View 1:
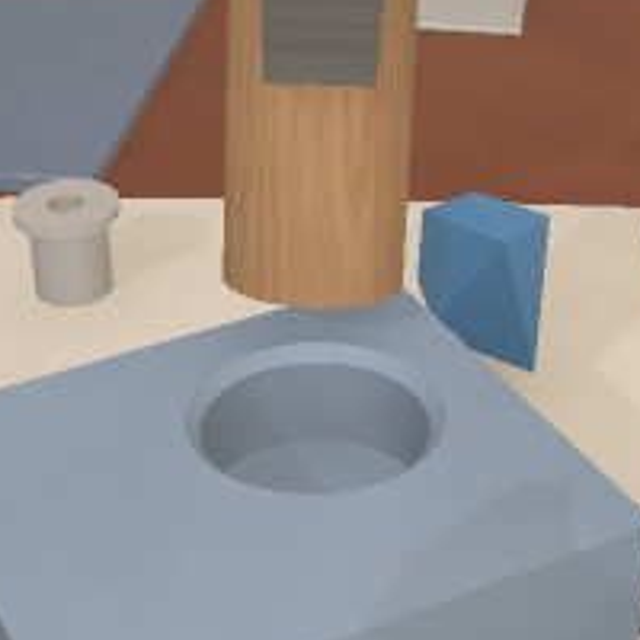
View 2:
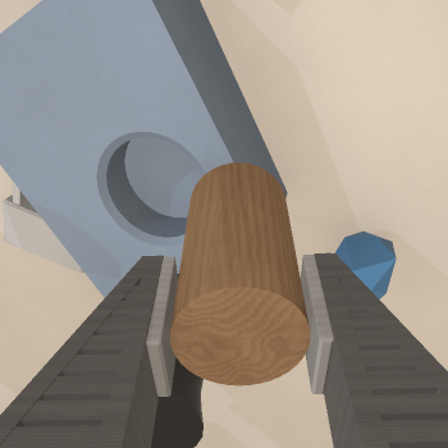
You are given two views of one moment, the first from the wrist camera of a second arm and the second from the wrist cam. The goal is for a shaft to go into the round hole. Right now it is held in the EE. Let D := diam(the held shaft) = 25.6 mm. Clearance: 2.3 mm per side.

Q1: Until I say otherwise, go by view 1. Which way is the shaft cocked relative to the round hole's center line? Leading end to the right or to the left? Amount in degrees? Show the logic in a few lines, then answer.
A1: Leading end at [312, 278]
20 mm back along its center line: [317, 141]
If it were straight, that would be at [310, 152]
The difference has a component of 7.9 px to the right
At about 7.31 px/mm, that's 7.9 / 7.31 = 1.1 mm
Its tail end leans asin(1.1 / 20) = 3° that way, so its leading end points to the left
=> left, 3°
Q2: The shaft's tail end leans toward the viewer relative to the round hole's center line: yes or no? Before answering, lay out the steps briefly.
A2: Leading end at [312, 278]
20 mm back along its center line: [317, 141]
If it were straight, that would be at [310, 152]
The difference has a component of 13.6 px away from the viewer
At about 3.18 px/mm, that's 13.6 / 3.18 = 4.3 mm
Its tail end leans asin(4.3 / 20) = 12° that way, so its leading end points toward the viewer
=> no
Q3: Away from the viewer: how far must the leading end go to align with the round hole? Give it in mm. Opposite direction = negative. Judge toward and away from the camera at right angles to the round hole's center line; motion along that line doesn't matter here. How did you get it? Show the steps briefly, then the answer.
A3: View 1: leading end at [312, 278], round hole at [314, 413]
View 2: leading end at [238, 209], round hole at [154, 193]
Let g be the gap along the axis, d the offset away from view 1's camera, and s the offset to the right in view 1
s ≈ 0.1 mm
In view 1 it looks 19.1 mm out along the axis: 0.82 g + 0.58 d = 19.1
In view 2 it looks -11.7 mm out along the axis: 0.54 g - 0.57 d + 0.61 s = -11.7
Solving: g = 5.2 mm, d = 25.6 mm
=> -25.6
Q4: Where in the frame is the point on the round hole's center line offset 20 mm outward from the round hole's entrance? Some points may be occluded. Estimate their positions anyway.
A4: [312, 281]
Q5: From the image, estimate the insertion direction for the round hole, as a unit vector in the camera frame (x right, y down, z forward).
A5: [0.02, 0.81, 0.59]
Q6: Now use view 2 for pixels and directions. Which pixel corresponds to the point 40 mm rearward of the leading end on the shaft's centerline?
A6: [239, 309]
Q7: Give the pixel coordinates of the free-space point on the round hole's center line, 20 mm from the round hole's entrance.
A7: [125, 226]
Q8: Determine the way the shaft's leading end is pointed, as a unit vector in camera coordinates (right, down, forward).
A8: [-0.02, -0.66, 0.75]
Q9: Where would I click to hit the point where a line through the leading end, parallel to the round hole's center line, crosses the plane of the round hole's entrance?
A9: [242, 200]
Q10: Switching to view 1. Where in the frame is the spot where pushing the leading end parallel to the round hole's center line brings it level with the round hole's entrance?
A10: [313, 310]
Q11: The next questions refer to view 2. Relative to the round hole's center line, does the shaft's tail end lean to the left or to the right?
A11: right
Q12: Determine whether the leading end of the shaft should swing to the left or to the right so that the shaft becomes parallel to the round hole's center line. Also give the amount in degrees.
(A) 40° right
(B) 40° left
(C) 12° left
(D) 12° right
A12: D
